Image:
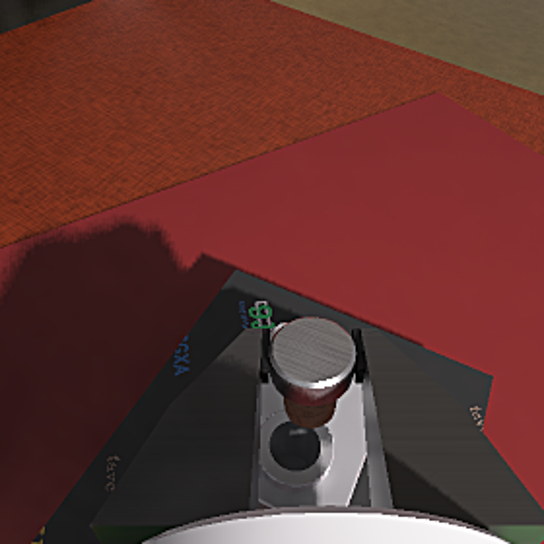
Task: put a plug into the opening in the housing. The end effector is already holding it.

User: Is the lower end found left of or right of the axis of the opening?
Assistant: Right

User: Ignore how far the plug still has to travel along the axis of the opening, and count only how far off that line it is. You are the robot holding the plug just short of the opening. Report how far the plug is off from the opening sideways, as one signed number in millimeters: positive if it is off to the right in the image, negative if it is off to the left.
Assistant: +1.7 mm

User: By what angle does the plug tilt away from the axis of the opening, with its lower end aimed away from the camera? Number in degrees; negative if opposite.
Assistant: -2

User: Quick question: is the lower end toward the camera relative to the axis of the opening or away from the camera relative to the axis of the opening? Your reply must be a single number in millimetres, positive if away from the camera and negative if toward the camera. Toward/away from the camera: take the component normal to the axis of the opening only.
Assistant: -0.1

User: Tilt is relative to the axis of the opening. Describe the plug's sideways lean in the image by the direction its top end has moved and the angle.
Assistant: Left, 6°

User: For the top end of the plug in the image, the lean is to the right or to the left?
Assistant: left
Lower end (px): [309, 404]
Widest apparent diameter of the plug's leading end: 51 px
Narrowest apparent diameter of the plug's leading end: 45 px
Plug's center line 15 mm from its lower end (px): [311, 374]
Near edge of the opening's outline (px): [289, 470]
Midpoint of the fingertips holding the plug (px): [310, 334]
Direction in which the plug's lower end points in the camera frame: [0.00, 0.75, 0.66]
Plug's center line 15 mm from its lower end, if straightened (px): [316, 377]
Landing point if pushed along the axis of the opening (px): [300, 446]
